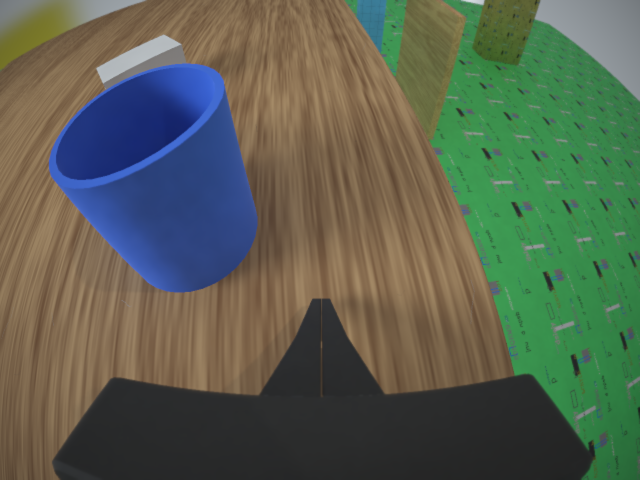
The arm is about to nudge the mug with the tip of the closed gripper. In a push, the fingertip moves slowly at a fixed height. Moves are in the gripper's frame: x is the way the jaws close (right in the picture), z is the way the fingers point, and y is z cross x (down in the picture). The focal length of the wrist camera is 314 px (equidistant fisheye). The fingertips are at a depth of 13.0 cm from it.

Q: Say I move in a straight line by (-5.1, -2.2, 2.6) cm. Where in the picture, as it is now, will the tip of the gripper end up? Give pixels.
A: (217, 236)

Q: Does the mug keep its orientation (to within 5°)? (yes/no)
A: yes
